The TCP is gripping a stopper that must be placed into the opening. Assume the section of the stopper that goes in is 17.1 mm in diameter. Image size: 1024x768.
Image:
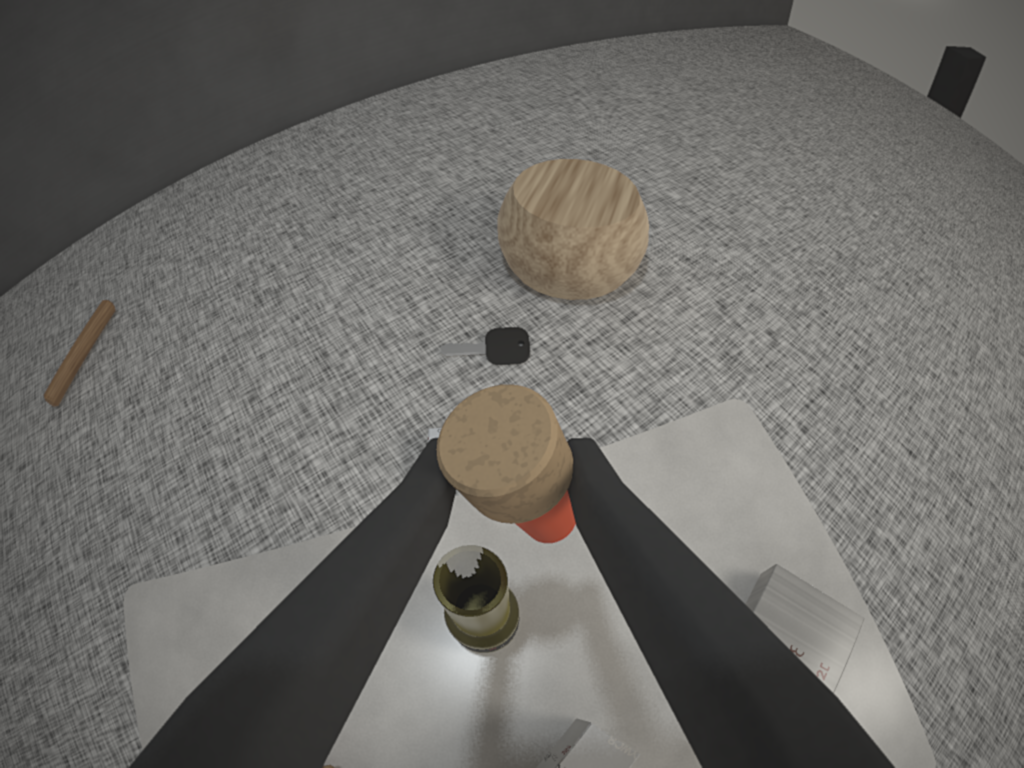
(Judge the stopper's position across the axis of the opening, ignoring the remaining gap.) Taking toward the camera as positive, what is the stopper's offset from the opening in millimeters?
-11.5 mm
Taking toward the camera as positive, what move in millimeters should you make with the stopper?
11.5 mm
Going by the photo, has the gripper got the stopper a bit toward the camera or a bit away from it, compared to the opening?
A bit away from the camera, 11.5 mm.
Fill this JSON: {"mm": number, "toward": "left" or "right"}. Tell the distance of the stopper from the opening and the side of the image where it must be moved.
{"mm": 22.7, "toward": "left"}
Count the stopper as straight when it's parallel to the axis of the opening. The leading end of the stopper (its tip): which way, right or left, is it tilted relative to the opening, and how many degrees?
Right, 17°
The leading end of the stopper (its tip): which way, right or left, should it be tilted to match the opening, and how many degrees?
Left, 17°
